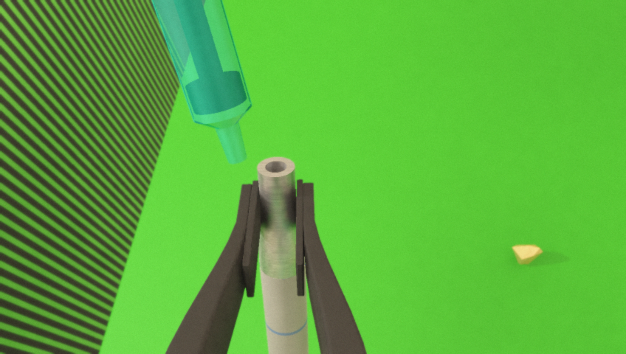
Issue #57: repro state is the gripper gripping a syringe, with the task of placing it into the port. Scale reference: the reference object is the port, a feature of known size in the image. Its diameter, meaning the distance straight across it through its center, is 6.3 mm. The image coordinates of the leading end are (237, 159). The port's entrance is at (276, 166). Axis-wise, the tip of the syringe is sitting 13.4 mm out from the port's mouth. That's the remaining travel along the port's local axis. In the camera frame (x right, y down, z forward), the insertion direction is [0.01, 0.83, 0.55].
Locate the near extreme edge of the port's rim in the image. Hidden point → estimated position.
(276, 172)
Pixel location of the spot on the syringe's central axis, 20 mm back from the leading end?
(212, 80)
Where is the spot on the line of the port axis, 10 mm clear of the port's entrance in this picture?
(273, 136)
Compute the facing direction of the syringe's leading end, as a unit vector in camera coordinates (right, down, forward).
[0.22, 0.88, 0.42]
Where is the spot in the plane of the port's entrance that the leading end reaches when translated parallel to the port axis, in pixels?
(243, 204)
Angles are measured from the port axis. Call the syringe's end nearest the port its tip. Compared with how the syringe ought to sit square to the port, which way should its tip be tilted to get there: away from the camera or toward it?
Away from the camera
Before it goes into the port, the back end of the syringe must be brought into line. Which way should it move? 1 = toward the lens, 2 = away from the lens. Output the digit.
1
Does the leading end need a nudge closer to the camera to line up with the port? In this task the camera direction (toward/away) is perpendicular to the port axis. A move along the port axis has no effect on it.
no
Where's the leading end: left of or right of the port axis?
left
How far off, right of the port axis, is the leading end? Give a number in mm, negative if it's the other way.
-9.7
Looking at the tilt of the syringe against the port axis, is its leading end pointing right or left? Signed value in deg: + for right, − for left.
+10
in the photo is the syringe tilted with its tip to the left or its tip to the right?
right
